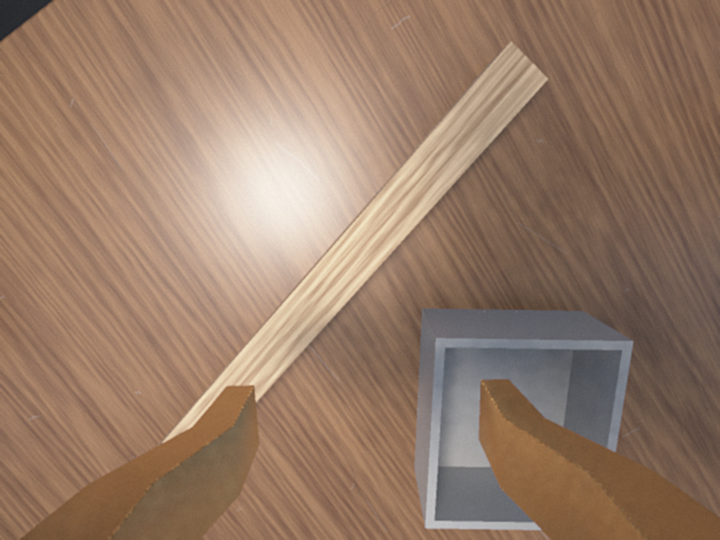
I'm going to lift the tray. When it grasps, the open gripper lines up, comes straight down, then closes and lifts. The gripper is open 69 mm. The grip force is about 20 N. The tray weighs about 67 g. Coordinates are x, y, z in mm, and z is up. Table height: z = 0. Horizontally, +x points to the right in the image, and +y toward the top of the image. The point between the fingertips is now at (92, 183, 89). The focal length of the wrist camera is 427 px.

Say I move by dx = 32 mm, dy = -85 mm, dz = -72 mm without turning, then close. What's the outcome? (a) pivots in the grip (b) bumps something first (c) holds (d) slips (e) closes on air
b

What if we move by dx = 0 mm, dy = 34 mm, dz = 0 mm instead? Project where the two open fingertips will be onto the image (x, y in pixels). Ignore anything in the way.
(251, 310) and (486, 304)

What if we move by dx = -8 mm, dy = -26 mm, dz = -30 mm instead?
(258, 433) and (434, 429)
